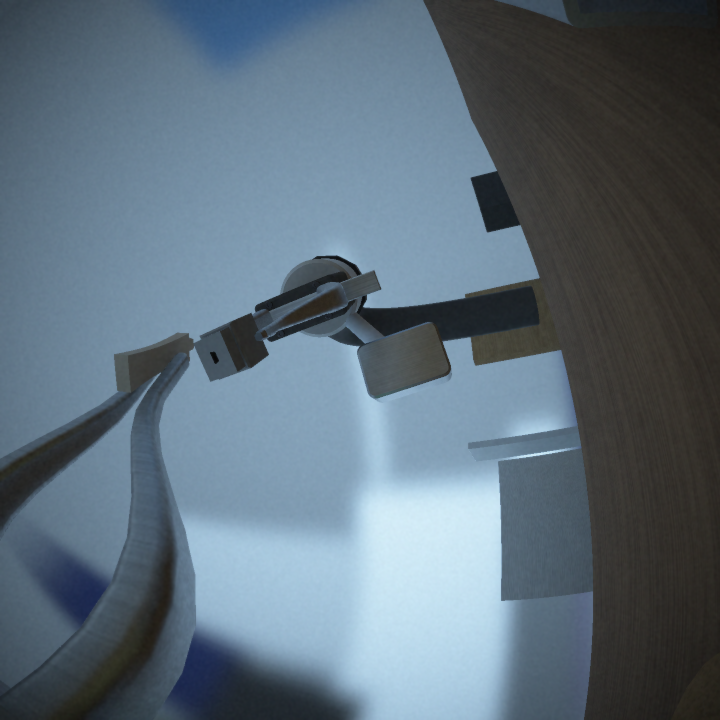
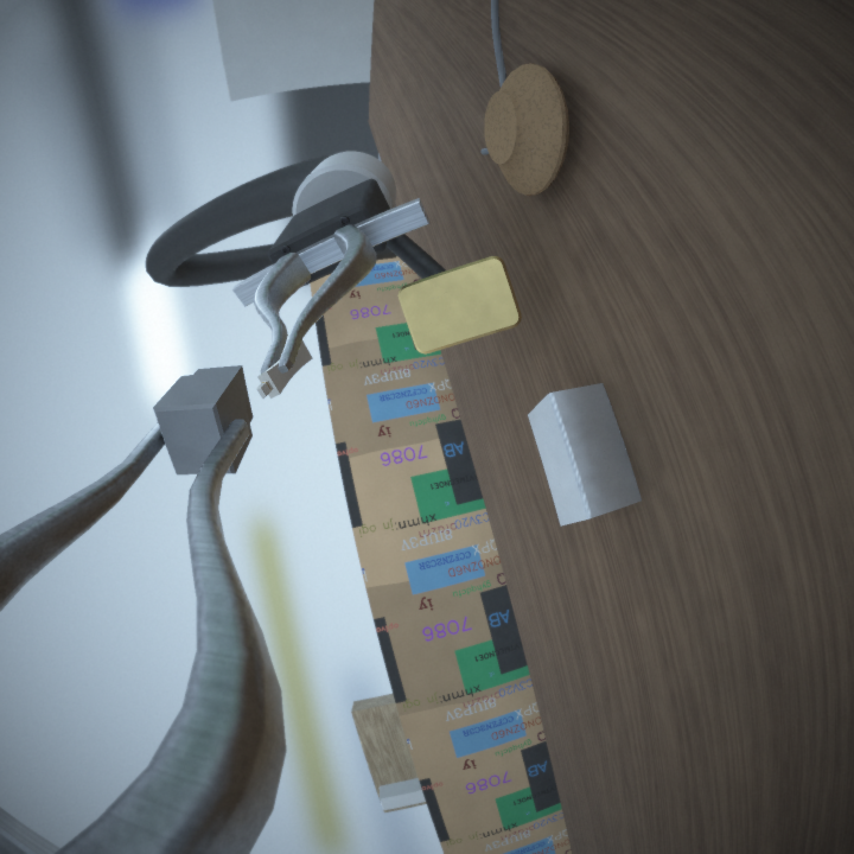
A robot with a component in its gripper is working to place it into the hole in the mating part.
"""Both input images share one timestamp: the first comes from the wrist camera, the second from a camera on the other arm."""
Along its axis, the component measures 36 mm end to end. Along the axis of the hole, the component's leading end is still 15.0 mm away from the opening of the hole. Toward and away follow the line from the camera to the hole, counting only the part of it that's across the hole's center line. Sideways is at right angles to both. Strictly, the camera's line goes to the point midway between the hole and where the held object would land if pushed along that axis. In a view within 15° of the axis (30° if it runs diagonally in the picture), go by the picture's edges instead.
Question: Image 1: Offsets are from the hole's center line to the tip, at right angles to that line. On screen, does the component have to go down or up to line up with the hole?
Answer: Down
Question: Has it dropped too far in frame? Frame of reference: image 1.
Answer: No
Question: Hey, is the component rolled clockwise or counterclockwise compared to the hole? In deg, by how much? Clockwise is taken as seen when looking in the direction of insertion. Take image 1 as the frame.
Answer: Clockwise, 25 degrees
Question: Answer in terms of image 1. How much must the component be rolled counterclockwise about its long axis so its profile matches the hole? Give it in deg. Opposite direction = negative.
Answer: 25
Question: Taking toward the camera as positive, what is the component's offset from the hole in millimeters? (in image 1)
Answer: 5.4 mm
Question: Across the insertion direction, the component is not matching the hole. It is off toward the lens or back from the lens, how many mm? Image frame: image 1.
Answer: Toward the lens, 5.4 mm.
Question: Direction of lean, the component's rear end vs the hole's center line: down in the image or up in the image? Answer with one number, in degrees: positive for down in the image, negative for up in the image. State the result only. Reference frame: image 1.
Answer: -1
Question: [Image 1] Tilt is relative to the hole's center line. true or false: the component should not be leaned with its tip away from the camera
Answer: true
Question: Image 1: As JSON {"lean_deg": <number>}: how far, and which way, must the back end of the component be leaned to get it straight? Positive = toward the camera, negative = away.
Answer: {"lean_deg": -11}
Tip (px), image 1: (191, 343)
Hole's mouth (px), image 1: (214, 357)
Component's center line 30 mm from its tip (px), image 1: (137, 366)
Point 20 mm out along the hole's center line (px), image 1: (181, 376)
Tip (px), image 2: (261, 392)
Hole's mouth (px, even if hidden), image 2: (225, 393)
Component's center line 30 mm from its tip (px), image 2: (297, 357)
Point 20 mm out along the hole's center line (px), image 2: (246, 363)
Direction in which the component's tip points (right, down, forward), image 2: [-0.10, 0.50, -0.86]
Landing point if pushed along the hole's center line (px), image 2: (248, 418)
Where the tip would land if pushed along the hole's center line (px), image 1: (216, 332)
